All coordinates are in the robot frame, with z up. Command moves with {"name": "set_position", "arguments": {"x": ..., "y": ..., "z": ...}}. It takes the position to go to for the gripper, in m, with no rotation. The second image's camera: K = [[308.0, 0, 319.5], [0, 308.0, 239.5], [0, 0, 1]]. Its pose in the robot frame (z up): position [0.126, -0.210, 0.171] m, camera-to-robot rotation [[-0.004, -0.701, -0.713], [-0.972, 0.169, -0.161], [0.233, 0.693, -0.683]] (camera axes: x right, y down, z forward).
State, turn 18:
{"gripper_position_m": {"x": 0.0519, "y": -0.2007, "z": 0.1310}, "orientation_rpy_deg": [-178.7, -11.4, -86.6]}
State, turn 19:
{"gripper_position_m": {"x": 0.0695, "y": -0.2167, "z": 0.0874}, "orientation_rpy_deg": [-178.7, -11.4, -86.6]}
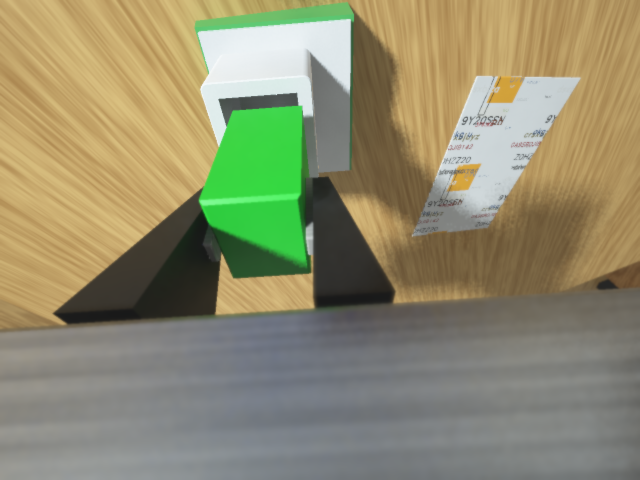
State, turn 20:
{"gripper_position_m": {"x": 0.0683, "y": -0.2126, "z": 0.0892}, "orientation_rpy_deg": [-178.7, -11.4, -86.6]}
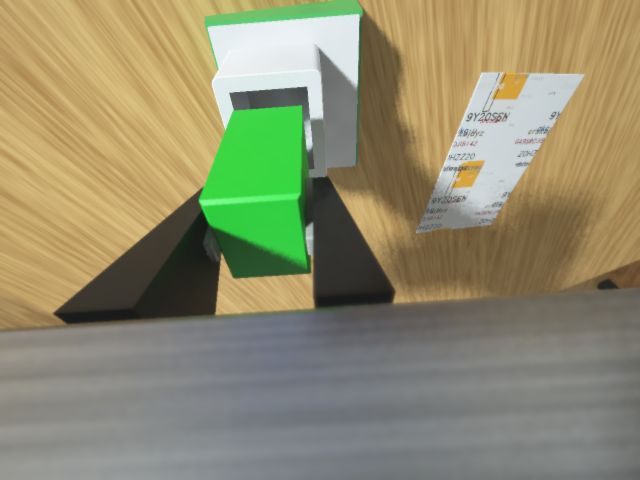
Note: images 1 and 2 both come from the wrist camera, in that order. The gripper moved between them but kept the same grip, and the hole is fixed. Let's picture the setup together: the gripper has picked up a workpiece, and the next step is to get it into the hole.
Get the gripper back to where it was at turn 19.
{"name": "set_position", "arguments": {"x": 0.0695, "y": -0.2167, "z": 0.0874}}
